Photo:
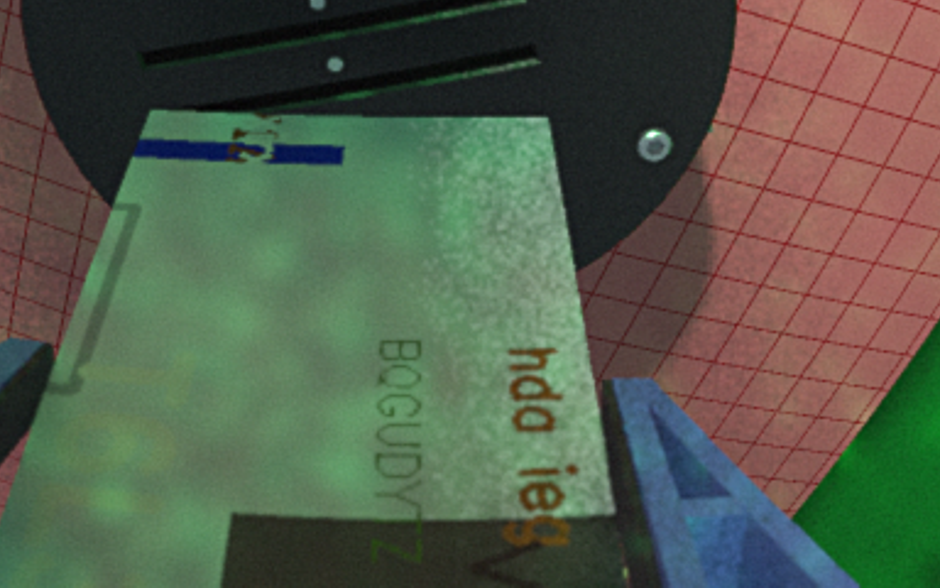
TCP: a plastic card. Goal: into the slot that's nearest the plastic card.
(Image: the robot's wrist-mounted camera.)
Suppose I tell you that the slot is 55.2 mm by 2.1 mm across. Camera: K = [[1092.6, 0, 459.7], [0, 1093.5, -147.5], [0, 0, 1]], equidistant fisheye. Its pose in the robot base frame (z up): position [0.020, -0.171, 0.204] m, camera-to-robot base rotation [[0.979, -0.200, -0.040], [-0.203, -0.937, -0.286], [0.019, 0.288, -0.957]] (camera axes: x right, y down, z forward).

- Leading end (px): (347, 118)
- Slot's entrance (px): (343, 90)
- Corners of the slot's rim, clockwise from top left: (162, 113), (530, 48), (533, 61), (167, 125)
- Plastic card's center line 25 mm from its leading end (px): (334, 237)
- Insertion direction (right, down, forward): [-0.02, -0.29, 0.96]
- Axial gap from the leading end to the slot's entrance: 9 mm
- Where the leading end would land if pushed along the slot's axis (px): (351, 85)
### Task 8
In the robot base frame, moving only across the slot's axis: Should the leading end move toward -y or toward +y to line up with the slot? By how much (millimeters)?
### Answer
0 mm
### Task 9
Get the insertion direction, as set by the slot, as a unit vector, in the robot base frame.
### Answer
[0.00, 0.00, -1.00]
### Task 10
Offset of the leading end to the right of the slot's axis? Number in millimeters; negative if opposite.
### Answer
+1
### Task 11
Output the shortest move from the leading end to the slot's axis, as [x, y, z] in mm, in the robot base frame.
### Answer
[-1.4, -0.5, 0.0]
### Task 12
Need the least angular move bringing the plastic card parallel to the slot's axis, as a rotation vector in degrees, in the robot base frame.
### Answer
[-3, 0, 0]
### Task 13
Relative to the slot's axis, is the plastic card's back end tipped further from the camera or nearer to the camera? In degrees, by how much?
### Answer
3° further
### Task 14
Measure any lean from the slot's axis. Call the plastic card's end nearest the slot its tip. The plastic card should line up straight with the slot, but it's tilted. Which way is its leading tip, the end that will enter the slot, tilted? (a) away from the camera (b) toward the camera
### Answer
b
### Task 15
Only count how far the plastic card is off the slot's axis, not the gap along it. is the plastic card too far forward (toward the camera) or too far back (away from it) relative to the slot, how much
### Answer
too far forward, 1 mm
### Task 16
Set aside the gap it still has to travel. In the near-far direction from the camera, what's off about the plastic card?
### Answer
It's too near the camera.
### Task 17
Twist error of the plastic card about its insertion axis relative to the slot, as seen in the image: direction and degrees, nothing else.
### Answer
clockwise 13°
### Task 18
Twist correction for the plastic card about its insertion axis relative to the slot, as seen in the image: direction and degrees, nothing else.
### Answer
counterclockwise 13°
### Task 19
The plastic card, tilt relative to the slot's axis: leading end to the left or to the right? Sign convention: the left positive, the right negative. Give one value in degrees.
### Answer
+1
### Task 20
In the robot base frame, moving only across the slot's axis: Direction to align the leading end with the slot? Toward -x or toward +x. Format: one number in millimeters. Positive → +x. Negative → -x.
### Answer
-1
